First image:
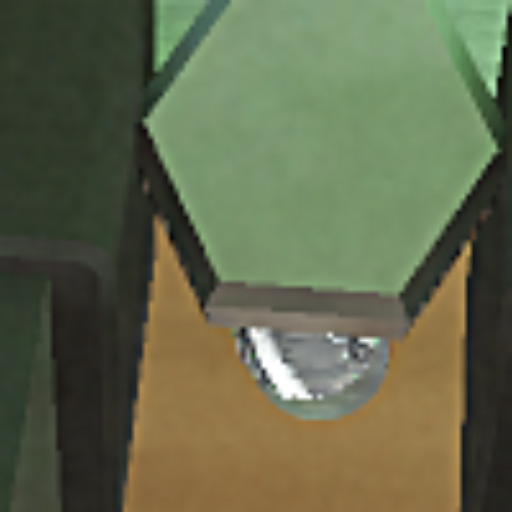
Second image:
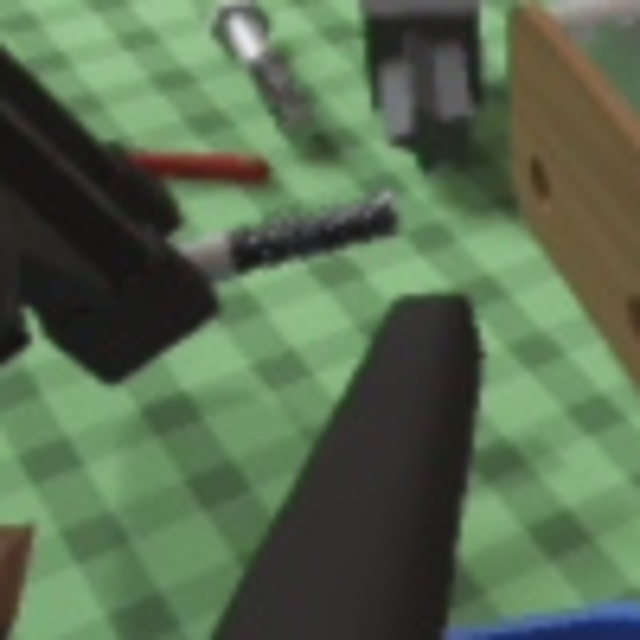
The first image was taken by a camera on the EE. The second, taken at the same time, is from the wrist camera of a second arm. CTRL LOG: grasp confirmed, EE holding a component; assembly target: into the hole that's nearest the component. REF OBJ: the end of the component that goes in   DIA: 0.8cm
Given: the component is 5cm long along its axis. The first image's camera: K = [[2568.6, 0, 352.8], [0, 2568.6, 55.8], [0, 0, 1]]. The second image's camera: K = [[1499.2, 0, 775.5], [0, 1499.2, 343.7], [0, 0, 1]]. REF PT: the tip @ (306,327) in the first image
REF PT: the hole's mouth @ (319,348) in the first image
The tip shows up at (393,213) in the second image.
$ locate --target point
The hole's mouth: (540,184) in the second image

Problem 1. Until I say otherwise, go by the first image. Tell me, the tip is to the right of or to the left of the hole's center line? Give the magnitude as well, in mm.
1 mm left
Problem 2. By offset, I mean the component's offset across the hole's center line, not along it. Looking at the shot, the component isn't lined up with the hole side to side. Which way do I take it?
Right
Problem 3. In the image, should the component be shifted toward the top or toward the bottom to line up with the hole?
Toward the top
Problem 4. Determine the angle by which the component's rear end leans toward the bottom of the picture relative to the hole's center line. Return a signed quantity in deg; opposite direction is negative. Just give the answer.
0
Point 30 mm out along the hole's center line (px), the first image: (332,274)
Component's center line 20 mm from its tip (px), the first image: (310,268)
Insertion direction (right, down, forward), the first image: [-0.03, 0.24, 0.97]
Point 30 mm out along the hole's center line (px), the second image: (365,227)
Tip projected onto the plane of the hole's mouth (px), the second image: (542,177)
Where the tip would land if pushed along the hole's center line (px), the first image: (299,382)
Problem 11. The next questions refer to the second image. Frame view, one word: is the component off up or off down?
up
